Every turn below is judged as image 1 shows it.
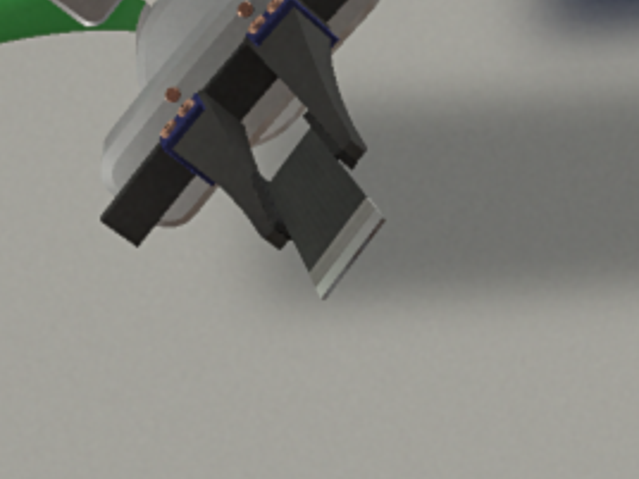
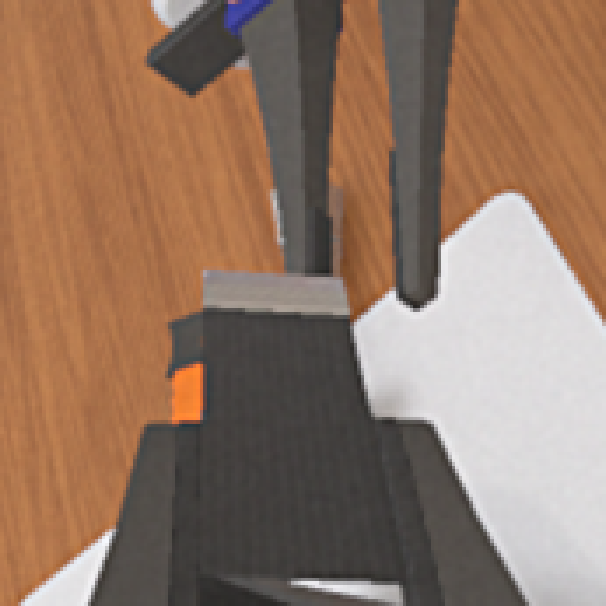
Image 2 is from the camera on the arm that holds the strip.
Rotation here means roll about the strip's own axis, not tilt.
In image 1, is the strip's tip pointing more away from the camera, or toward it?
Toward
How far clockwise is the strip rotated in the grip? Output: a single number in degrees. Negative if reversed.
-4
